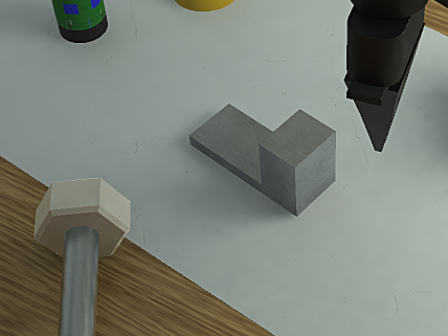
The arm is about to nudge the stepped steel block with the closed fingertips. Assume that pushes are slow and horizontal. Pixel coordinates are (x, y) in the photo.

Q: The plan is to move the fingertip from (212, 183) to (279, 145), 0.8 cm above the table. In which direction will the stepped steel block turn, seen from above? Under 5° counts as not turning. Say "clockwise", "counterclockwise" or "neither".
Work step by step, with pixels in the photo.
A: In the photo, it goes mostly right.
The center of mass is at (281, 158). Projected to the push's height, it's at (282, 169).
The push's line passes above the center of mass.
Pushing right, above the center of mass, turns it clockwise.
Answer: clockwise
